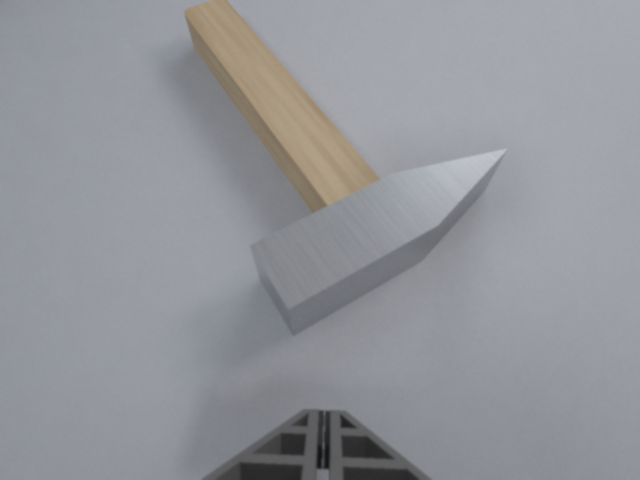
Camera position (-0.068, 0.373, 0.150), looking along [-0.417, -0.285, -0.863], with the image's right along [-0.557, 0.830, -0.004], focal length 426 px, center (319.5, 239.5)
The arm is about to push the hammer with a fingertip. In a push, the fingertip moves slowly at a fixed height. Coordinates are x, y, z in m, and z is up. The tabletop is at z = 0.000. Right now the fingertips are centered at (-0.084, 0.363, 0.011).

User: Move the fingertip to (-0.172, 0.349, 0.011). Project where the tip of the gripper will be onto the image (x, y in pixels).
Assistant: (416, 200)

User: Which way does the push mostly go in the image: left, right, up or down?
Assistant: up

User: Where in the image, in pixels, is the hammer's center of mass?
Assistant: (360, 224)

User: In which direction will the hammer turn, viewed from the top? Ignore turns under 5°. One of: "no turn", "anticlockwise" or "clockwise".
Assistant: anticlockwise

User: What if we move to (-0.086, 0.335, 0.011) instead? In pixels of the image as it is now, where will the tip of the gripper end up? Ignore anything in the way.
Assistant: (255, 361)
